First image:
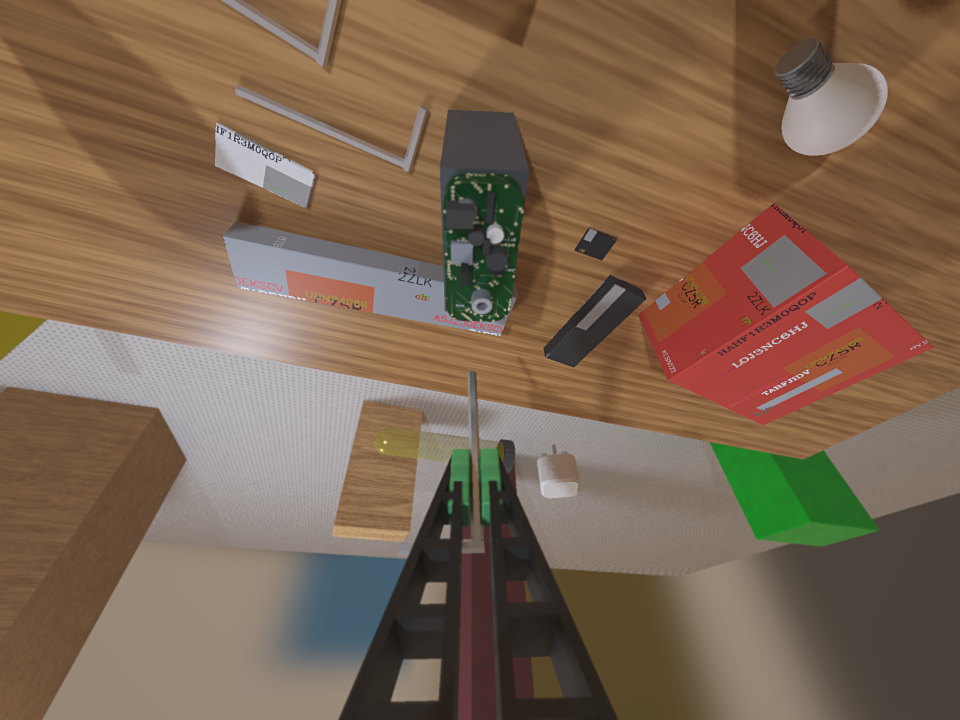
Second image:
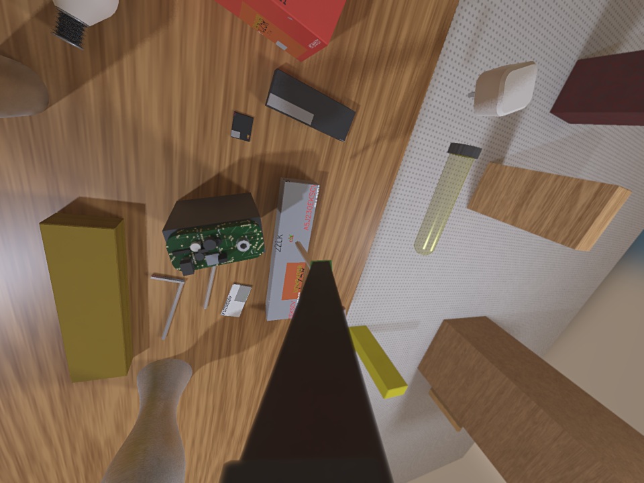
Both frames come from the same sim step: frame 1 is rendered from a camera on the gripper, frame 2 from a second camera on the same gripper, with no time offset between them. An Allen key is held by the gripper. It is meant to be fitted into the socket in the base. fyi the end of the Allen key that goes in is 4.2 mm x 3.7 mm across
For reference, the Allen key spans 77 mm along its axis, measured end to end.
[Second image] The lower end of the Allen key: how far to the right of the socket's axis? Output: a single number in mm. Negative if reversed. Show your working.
Tip at (297, 243), socket at (243, 246)
Gap along the axis ≈ 4.9 mm
Pushed straight in, it lands at (295, 240)
Its miss has a component of 50.6 px right
Scale that way ≈ 1.45 px/mm
Offset = 50.6 / 1.45 = 34.9 mm
Answer: 34.9
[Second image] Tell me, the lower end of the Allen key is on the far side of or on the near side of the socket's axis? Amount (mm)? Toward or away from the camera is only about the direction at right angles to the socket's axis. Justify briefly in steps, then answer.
The second image: tip at (297, 243), socket at (243, 246)
The first image: tip at (471, 373), socket at (481, 306)
Let g be the gap along the axis, d the offset away from the second image's camera, and s the offset to the right in the second image
s ≈ 34.8 mm
In the second image it looks 4.7 mm out along the axis: 0.46 g + 0.87 d - 0.2 s = 4.7
In the first image it looks 30.7 mm out along the axis: 0.64 g + 0.11 d + 0.76 s = 30.7
Solving: g = 4.8 mm, d = 10.9 mm
Answer: far side, 10.9 mm
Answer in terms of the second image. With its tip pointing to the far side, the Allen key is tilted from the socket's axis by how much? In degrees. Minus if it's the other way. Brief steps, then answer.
Tip at (297, 243)
20 mm back along its center line: (305, 256)
If it were straight, that would be at (305, 257)
The difference has a component of 0.6 px to the near side
At about 1.29 px/mm, that's 0.6 / 1.29 = 0.5 mm
Its tail end leans asin(0.5 / 20) = 1° that way, so its tip points to the far side
Answer: 1
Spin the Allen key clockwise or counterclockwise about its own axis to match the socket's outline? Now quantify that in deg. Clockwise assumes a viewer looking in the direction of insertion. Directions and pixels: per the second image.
Can't tell exactly from this view: somewhere between 23° clockwise and 6° counterclockwise. A closer look or another angle would help.
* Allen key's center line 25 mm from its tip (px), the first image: (473, 418)
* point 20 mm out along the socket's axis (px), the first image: (483, 342)
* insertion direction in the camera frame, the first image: [-0.02, -0.75, 0.66]
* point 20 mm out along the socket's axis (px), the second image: (246, 260)
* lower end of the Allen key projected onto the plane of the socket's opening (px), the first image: (471, 365)
